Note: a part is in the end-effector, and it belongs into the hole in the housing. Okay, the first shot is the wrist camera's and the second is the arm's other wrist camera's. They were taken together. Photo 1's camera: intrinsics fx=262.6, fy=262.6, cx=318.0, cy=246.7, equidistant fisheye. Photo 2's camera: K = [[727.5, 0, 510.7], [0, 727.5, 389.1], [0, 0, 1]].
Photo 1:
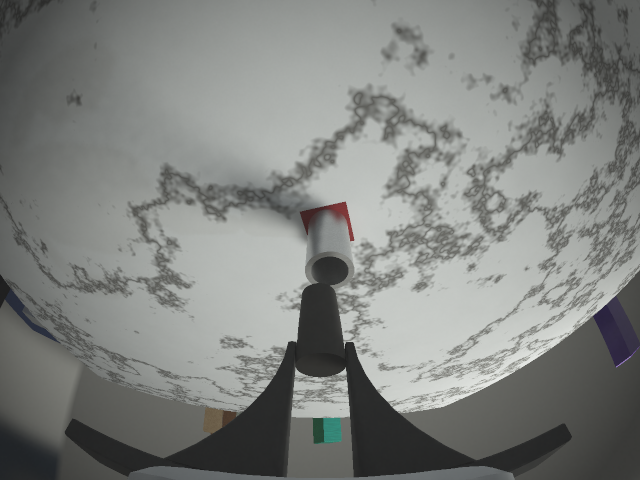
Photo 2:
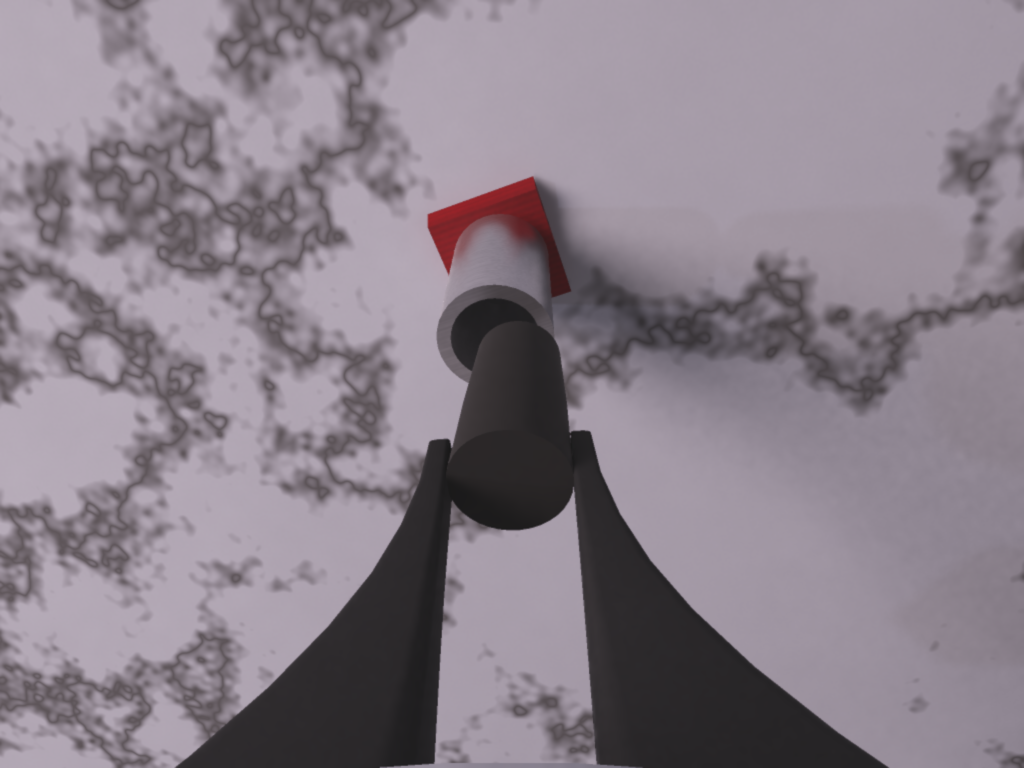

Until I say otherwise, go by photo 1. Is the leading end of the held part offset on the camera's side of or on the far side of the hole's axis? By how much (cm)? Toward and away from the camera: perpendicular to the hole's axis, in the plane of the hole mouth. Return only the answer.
far side, 0.24 cm
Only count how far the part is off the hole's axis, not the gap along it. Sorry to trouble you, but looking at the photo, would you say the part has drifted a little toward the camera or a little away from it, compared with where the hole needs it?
away
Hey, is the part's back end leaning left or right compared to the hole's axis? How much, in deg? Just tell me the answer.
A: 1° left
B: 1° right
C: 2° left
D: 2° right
D
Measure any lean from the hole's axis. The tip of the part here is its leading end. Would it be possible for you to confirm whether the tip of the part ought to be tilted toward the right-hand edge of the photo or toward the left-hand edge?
It ought to be tilted toward the right-hand edge.
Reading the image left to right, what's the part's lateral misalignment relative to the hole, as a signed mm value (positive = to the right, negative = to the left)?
-4.7 mm
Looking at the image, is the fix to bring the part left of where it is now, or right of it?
The fix is to bring it right.
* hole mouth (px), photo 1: [329, 271]
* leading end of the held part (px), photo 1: [318, 295]
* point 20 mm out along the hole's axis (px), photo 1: [331, 305]
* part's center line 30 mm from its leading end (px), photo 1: [320, 359]
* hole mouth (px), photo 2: [495, 339]
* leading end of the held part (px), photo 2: [518, 358]
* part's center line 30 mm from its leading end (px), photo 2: [510, 469]
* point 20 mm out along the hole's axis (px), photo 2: [491, 397]
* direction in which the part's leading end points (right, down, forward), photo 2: [0.05, -0.53, 0.85]
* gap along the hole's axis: 1.23 cm
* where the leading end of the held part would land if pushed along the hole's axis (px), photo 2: [519, 325]
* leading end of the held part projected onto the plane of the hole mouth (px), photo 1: [319, 275]
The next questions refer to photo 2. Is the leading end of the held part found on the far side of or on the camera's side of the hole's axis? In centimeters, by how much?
camera's side, 0.31 cm
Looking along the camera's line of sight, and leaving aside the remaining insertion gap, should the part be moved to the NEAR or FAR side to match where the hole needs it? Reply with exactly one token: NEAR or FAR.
FAR
